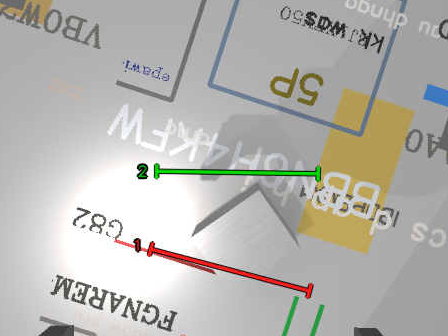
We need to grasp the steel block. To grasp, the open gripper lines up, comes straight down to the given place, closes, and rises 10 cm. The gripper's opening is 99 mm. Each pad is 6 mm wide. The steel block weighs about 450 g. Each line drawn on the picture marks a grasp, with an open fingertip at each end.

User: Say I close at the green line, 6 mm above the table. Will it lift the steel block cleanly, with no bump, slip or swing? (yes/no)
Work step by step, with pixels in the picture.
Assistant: Open fingertips: (156, 171) and (318, 173)
Way in: clear.
Between the pads: nothing. They close 3 mm to the side of it.
Answer: no
